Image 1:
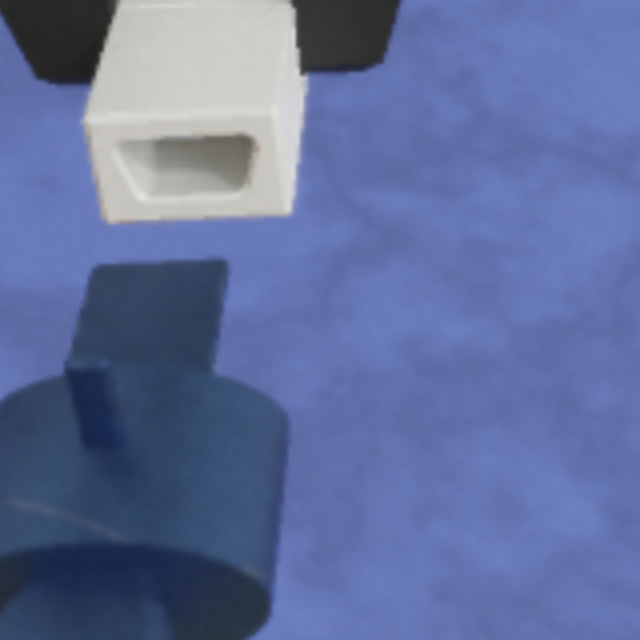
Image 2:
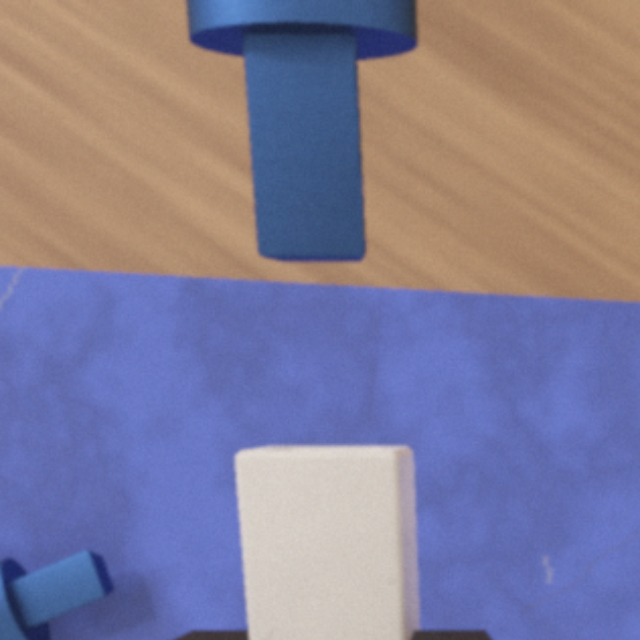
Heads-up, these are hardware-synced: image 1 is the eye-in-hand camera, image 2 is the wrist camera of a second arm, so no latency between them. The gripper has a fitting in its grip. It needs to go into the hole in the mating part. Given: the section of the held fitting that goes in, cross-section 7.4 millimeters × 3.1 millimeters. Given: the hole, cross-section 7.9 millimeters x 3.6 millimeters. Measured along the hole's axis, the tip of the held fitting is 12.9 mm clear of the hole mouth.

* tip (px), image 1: (164, 285)
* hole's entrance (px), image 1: (188, 169)
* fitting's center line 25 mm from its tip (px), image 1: (104, 585)
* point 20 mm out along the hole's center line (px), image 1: (149, 359)
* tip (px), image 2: (317, 259)
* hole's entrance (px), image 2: (327, 448)
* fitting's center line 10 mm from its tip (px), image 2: (307, 100)
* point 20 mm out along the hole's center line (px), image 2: (310, 147)
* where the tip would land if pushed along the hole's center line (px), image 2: (327, 448)
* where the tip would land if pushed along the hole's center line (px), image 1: (188, 169)
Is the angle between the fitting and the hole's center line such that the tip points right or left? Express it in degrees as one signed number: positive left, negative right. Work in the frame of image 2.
0
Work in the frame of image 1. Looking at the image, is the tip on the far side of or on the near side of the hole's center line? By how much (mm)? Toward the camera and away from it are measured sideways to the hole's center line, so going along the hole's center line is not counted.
0.0 mm
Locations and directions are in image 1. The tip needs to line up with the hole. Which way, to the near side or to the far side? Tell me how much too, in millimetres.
0.0 mm
